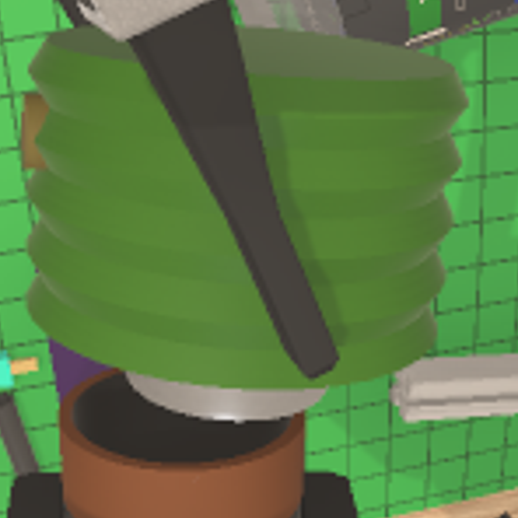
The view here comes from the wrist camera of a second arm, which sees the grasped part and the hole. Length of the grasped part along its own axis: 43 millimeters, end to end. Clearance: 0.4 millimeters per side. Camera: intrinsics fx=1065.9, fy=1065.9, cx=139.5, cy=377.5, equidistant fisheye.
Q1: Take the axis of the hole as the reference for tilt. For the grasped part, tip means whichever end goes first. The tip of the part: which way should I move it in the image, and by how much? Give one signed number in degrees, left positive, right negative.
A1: -4°
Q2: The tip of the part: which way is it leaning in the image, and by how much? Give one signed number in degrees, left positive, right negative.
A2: 4°
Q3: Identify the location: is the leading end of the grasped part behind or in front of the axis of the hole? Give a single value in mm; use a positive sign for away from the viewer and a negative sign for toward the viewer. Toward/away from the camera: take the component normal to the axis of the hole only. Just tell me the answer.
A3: 5.1
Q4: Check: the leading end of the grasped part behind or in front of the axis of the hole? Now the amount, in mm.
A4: Behind, 5.1 mm
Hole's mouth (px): (182, 408)
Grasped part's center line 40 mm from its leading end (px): (249, 67)
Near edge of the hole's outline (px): (179, 463)
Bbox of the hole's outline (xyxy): [71, 363, 292, 463]
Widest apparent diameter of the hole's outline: 221 px
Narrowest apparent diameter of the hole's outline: 100 px
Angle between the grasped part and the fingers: 27°
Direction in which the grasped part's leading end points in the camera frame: [-0.04, 0.91, 0.42]
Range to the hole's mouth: 13.5 cm
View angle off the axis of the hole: 63°
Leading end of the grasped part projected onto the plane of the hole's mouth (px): (226, 391)
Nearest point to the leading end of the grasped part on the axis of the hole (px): (181, 392)
